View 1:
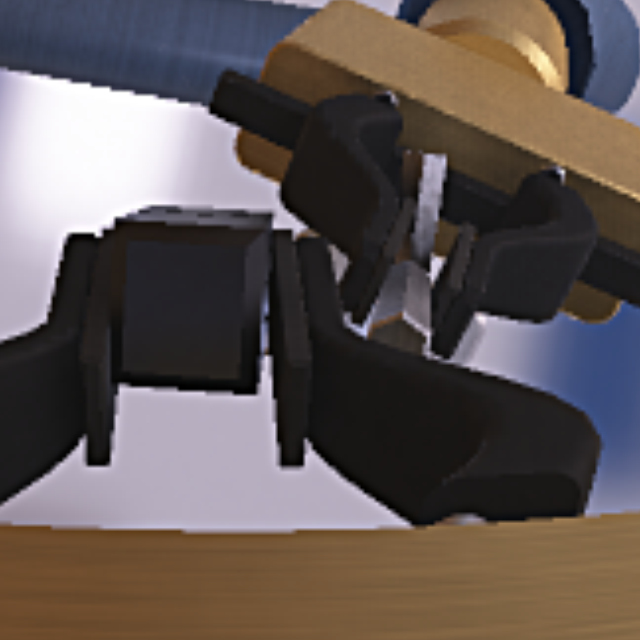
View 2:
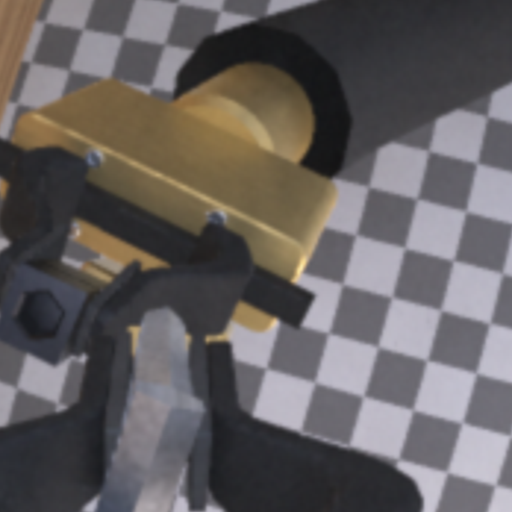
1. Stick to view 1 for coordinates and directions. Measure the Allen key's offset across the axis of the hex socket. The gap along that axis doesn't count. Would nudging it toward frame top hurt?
No
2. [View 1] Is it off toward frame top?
No
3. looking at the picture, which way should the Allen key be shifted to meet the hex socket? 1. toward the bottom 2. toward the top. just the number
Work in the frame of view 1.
2
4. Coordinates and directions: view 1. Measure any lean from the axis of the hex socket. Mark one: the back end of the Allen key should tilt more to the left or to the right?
left
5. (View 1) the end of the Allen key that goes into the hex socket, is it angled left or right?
left
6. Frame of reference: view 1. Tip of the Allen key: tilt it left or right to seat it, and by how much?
Right by 6.4°
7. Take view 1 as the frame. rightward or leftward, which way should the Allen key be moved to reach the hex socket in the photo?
leftward
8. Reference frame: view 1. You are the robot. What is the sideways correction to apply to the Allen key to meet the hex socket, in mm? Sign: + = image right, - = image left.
-21.6 mm
